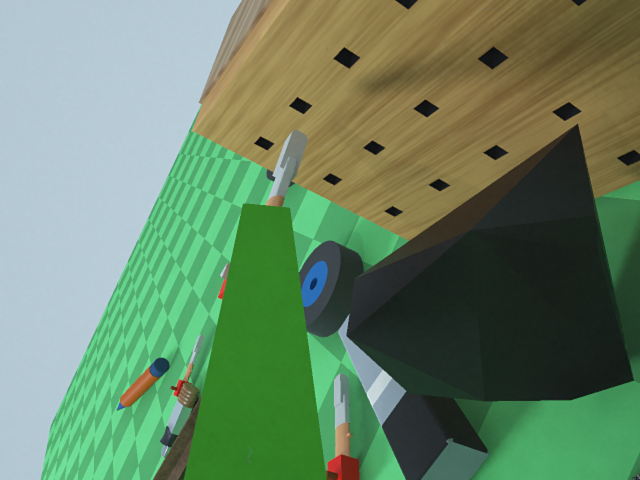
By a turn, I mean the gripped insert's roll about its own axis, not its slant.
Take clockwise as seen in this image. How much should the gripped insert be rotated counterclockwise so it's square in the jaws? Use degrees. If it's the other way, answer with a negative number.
20
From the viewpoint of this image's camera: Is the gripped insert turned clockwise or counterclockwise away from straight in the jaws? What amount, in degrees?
20° clockwise
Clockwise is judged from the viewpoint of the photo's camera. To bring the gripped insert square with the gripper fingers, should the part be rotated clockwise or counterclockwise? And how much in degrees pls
20° counterclockwise
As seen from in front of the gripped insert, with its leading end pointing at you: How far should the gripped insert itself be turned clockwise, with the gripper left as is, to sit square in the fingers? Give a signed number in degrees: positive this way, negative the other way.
20
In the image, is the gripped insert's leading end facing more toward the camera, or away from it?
Away
